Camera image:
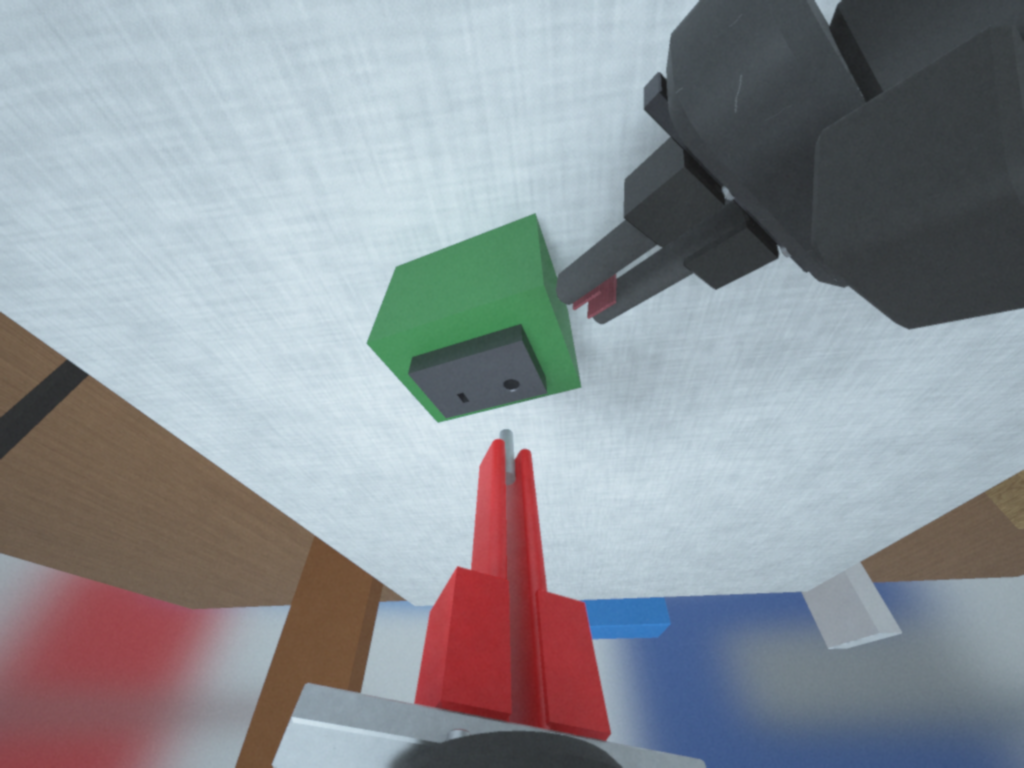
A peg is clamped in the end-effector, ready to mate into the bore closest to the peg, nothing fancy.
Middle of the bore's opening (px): (511, 385)
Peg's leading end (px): (506, 434)
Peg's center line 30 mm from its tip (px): (506, 472)
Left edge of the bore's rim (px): (503, 385)
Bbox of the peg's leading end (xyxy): [499, 428, 513, 440]
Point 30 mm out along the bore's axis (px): (511, 427)
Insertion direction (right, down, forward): [-0.01, -0.74, 0.67]
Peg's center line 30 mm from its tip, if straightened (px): (505, 487)
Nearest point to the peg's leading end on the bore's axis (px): (511, 431)
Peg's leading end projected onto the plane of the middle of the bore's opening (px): (506, 388)

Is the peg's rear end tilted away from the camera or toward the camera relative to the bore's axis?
Toward

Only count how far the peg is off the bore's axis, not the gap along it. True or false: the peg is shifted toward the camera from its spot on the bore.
False

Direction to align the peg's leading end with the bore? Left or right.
Right
